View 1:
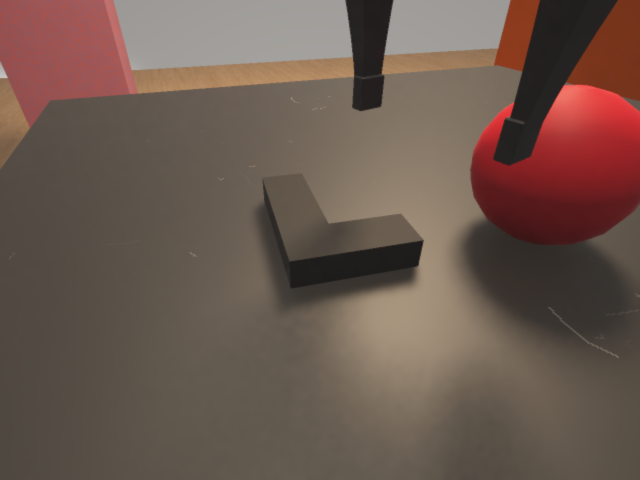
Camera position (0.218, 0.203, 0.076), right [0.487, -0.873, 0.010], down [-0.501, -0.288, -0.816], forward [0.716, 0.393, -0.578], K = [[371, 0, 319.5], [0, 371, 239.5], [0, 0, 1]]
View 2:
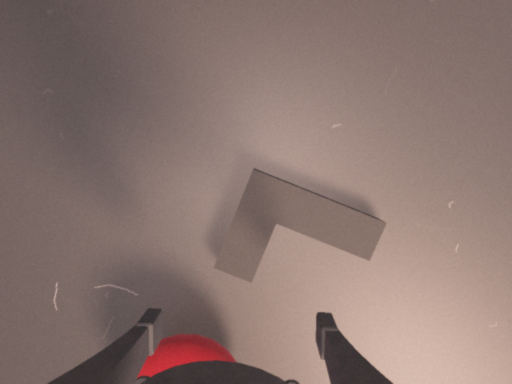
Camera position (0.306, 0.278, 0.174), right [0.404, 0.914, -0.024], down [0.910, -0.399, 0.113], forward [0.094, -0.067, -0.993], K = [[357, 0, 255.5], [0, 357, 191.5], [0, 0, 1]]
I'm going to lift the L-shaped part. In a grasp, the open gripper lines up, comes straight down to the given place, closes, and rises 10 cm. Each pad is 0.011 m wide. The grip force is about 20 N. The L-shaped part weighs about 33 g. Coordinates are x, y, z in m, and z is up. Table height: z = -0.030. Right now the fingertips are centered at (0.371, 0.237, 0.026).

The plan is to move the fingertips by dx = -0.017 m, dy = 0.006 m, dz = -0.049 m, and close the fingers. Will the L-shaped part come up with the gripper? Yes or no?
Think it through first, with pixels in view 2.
Open fingertips: (184, 251) and (301, 253)
Their height above the table: 0.006 m
Way in: clear.
The fingers overlap it by 0.008 m from their tips.
Width at the pads: 0.028 m
Once gripped, the pads press on it about 5° from head-on.
Weight: about 33 g
Center of mass: (289, 222), 0.033 m horizontally from the middle of where it's gripped
The pads can hold that.
Answer: Yes

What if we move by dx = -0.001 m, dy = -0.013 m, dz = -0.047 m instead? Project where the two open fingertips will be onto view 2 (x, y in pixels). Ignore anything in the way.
(165, 289) and (281, 292)

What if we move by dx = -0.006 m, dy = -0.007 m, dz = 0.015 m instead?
(130, 334) and (298, 338)

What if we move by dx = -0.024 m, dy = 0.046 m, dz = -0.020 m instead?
(238, 223) and (379, 226)
